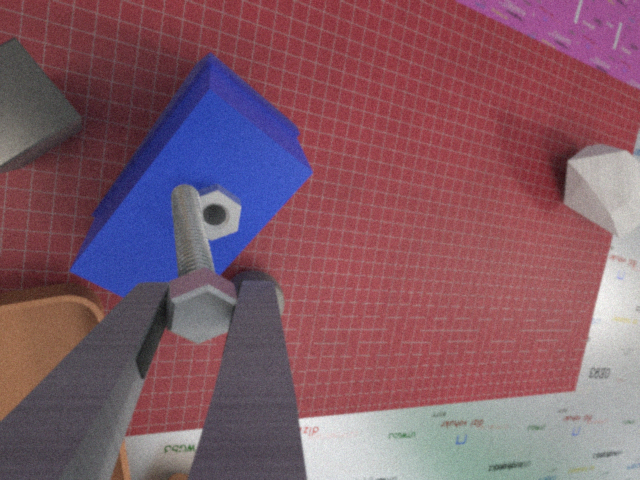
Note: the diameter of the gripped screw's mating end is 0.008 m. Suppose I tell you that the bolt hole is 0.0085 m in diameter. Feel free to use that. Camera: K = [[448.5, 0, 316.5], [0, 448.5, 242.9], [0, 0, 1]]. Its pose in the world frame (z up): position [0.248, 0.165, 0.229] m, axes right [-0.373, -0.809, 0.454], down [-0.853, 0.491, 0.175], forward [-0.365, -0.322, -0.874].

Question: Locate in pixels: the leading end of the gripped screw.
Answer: (184, 196)

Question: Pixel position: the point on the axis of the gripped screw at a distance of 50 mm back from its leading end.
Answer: (199, 297)

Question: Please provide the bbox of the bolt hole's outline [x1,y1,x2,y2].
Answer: [201, 206, 226, 227]

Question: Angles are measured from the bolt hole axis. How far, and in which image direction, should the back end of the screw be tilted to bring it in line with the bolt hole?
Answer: 7° to the left

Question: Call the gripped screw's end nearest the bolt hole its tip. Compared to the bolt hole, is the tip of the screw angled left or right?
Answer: Left.

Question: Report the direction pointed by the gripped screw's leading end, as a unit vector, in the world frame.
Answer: [0.24, -0.26, -0.94]

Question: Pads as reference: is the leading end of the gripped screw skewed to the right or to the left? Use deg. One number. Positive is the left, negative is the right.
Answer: 17

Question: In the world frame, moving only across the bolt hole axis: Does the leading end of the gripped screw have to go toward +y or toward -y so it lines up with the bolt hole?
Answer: -y

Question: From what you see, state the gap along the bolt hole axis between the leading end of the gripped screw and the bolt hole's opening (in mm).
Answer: 22 mm

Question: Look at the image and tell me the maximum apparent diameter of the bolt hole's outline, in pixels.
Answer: 24 px

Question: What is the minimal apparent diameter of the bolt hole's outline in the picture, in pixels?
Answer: 21 px

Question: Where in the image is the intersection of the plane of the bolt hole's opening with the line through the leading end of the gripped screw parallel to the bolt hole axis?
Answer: (188, 168)

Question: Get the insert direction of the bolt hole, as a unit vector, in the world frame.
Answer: [0.21, -0.37, -0.91]

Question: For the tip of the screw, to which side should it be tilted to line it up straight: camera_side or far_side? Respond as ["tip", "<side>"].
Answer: ["tip", "camera_side"]

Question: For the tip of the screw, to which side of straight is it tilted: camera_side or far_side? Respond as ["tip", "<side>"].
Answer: ["tip", "far_side"]

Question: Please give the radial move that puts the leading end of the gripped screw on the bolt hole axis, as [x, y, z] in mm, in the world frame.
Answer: [-19.5, -0.7, -4.1]

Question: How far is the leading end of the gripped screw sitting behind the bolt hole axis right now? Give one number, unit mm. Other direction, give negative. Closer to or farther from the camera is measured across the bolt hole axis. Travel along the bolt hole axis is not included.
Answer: -18

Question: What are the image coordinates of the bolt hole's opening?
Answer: (214, 216)

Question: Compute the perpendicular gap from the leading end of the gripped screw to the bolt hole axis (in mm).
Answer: 20 mm
